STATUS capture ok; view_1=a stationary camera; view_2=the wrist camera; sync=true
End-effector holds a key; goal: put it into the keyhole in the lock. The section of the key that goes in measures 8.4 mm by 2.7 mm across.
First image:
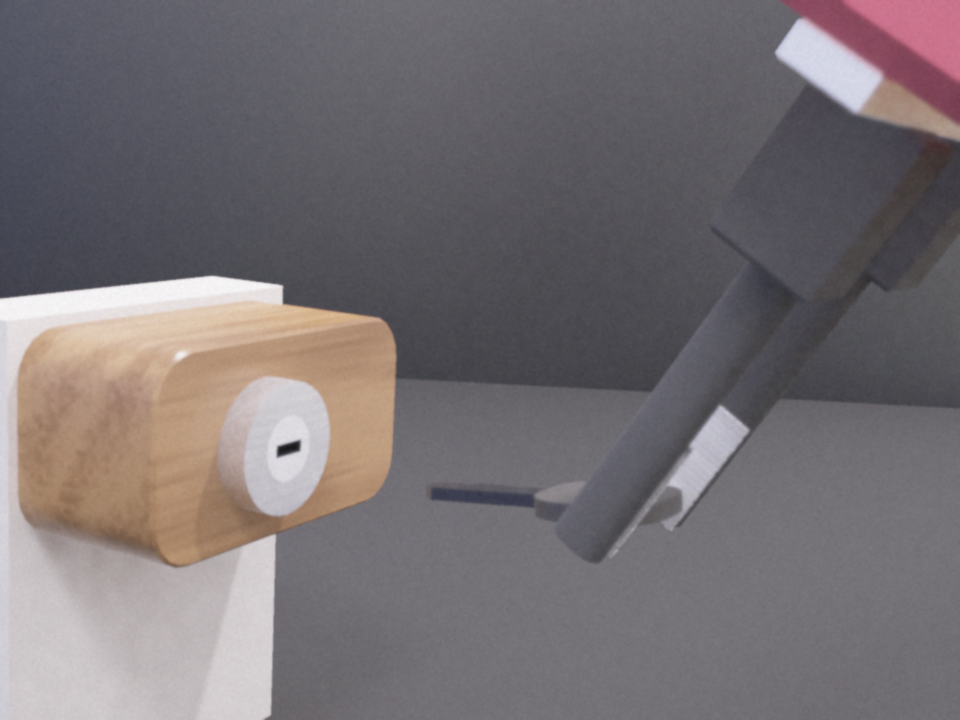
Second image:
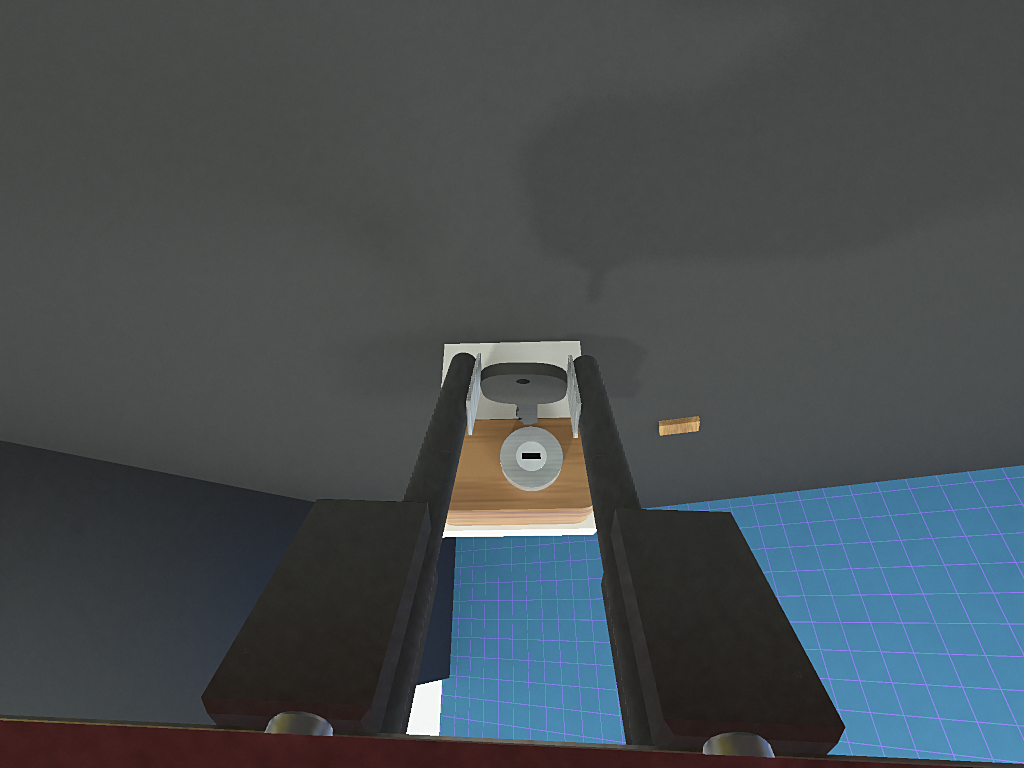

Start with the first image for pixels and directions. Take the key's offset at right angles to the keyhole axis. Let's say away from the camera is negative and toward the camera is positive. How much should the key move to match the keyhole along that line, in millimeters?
+3 mm
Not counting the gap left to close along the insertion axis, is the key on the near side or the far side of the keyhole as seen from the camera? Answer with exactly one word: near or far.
far
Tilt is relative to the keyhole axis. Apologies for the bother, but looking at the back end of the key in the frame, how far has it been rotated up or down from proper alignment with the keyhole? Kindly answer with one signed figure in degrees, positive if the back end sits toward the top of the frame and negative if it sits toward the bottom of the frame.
+7°
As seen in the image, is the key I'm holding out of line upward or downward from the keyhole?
downward
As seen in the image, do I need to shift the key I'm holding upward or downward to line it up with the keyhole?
upward
